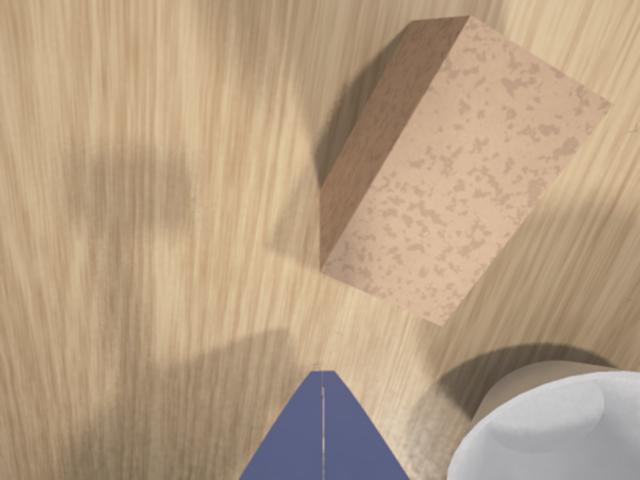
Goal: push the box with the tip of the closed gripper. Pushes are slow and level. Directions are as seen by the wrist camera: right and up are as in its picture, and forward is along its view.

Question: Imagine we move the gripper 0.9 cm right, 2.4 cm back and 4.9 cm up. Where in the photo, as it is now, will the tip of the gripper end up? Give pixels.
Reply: (355, 236)

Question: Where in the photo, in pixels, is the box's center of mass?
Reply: (425, 159)

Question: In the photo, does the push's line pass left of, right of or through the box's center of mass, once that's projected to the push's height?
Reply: Left of it

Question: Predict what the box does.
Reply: It slides, and turns clockwise by about 10° (seen from above).
